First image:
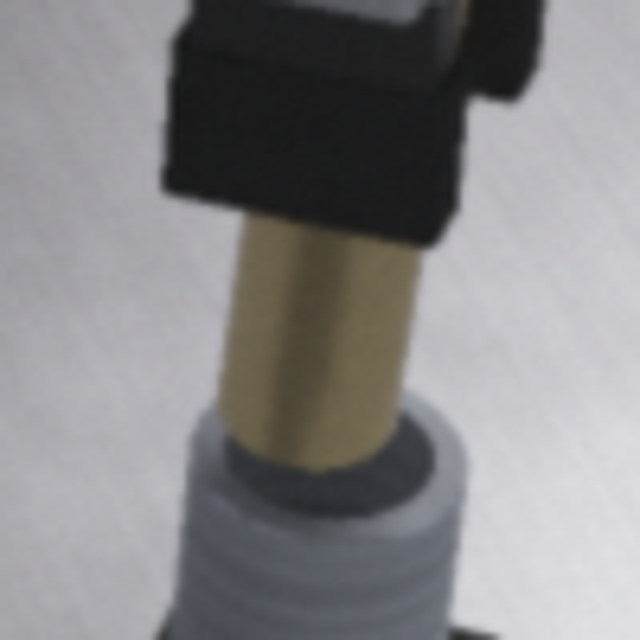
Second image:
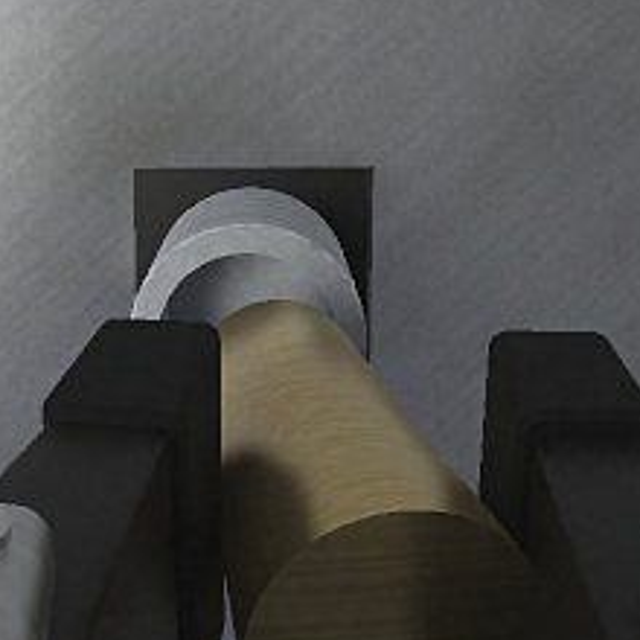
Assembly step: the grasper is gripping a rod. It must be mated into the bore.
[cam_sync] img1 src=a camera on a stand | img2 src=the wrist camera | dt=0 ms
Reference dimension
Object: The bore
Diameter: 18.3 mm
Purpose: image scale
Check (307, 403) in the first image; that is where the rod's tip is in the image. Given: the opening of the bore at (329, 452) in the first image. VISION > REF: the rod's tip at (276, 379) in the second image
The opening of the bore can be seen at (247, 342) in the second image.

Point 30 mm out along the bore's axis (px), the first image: (362, 169)
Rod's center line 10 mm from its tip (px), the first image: (320, 318)
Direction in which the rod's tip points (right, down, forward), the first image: [-0.15, 0.79, 0.59]
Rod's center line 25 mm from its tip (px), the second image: (313, 464)
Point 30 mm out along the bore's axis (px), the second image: (242, 449)
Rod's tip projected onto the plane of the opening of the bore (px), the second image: (276, 359)
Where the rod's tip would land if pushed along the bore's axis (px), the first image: (300, 466)

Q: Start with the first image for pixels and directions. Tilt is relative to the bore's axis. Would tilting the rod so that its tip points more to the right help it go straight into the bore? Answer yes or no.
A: yes

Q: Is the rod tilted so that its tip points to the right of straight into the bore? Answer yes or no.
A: no

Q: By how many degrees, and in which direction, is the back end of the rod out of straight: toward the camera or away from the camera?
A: 6°, toward the camera

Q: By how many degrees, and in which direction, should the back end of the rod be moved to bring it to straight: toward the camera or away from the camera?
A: 6°, away from the camera

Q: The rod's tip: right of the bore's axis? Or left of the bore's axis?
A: Left

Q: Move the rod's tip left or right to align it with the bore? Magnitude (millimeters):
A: 2.4 mm right

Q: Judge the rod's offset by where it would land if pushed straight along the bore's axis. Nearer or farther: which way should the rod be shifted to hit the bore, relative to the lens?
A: Farther

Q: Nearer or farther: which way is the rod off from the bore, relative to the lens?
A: Nearer

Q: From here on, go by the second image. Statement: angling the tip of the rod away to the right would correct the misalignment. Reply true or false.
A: true
